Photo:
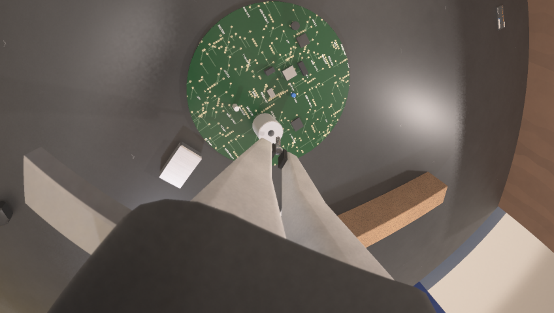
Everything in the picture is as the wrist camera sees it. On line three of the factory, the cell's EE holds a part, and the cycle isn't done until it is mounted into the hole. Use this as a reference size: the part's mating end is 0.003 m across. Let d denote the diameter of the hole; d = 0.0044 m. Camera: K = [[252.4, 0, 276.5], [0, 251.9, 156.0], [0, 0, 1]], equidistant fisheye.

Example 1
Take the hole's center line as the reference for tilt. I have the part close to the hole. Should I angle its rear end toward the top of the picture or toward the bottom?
Bottom

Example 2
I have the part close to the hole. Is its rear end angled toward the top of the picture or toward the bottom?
Top

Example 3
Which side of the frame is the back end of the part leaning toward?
Left

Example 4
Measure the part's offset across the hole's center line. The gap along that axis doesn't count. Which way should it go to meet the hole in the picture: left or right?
Left

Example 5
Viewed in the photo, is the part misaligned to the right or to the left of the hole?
Right

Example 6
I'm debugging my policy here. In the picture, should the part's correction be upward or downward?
Upward

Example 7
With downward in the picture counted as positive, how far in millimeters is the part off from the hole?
+2 mm
